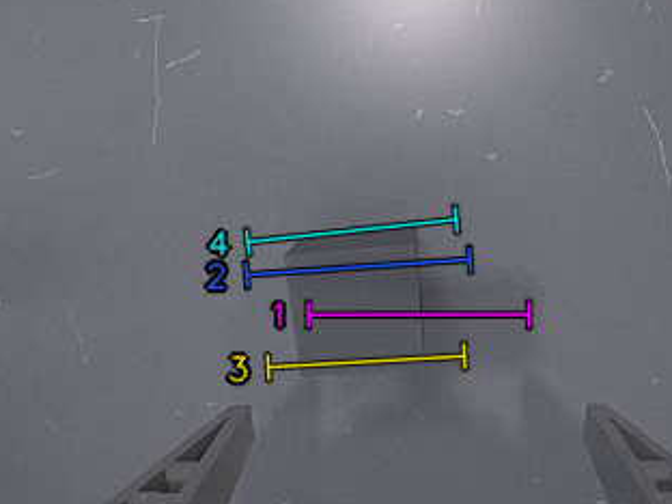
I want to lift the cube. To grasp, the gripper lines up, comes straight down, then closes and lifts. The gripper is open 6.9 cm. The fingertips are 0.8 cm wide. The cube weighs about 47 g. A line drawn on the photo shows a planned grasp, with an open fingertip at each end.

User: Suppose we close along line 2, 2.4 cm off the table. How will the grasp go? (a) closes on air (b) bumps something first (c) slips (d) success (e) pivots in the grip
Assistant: d
